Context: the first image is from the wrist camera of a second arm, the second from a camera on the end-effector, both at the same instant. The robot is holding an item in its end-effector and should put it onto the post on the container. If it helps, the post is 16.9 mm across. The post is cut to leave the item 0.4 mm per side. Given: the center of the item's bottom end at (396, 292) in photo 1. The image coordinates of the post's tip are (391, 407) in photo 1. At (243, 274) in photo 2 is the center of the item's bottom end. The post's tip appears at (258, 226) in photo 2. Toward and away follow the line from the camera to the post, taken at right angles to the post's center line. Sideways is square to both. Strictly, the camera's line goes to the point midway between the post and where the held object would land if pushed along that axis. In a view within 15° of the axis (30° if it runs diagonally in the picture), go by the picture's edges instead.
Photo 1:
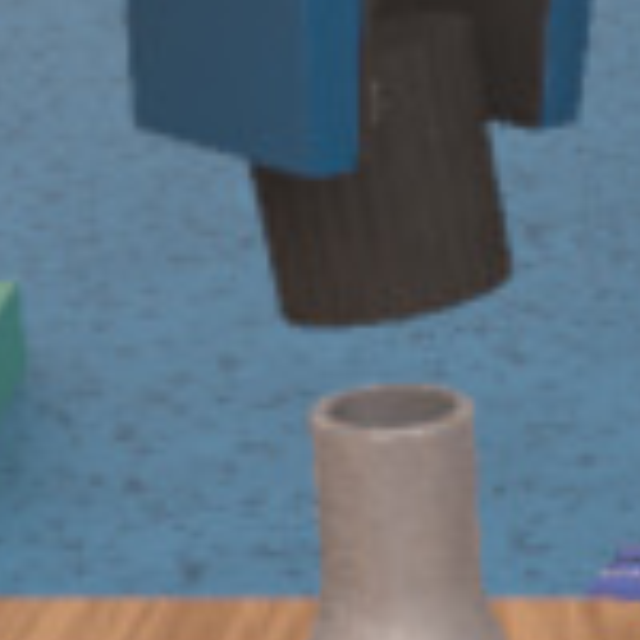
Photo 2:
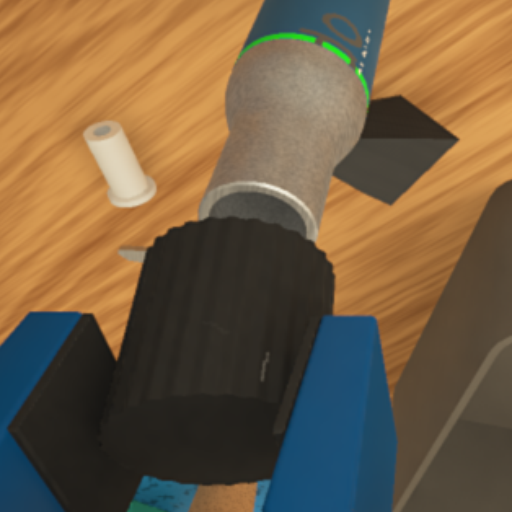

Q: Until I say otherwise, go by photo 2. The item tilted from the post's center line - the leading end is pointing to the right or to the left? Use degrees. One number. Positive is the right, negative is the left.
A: -6.7

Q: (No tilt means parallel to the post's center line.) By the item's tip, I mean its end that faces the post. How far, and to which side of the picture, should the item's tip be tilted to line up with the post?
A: 6.7° to the right

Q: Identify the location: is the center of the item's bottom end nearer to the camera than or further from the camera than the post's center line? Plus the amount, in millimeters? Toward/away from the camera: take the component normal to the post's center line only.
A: Nearer, 3.4 mm

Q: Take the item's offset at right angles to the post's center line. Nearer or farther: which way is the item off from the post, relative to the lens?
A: Nearer

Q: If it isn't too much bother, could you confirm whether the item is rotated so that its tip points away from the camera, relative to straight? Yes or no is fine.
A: No

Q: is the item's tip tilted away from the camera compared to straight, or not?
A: no
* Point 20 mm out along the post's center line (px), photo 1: (380, 212)
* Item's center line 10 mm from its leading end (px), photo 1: (377, 192)
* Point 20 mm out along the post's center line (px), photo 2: (224, 331)
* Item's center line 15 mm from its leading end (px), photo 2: (227, 372)
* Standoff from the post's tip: 12.8 mm
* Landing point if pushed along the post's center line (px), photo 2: (263, 211)
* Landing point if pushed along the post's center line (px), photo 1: (403, 416)
